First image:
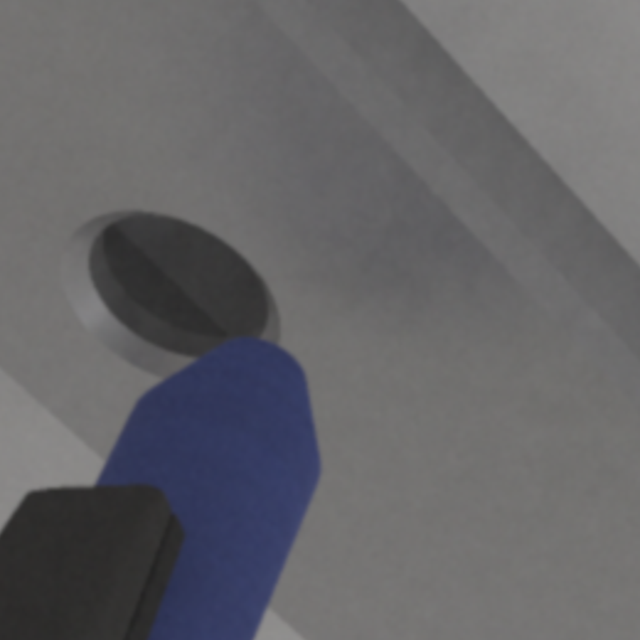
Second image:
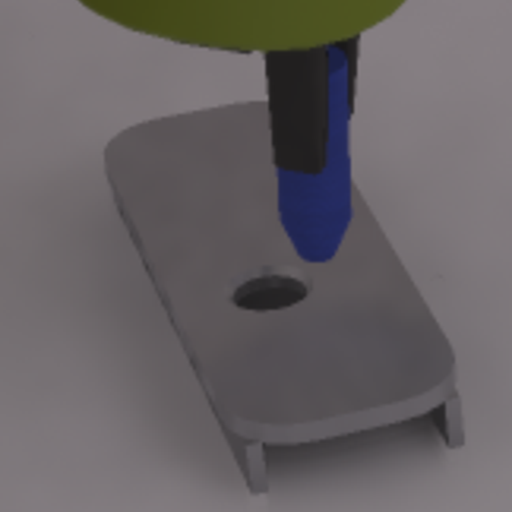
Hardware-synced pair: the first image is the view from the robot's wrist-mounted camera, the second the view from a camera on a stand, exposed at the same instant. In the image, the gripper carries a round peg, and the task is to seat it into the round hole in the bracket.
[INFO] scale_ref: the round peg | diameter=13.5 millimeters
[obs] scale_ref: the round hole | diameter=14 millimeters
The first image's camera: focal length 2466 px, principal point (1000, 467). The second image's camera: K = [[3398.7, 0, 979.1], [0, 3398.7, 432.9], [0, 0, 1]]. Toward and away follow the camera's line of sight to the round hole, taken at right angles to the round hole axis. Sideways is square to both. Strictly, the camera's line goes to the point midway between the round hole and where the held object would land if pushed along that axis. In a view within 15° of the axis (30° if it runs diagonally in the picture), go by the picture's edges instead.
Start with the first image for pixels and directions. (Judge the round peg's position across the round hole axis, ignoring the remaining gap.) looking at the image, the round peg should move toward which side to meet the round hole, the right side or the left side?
the left side
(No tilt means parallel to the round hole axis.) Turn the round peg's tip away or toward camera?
toward
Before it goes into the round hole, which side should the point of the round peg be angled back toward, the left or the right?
It should be angled back toward the right.
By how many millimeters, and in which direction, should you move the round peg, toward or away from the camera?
6.4 mm away from the camera
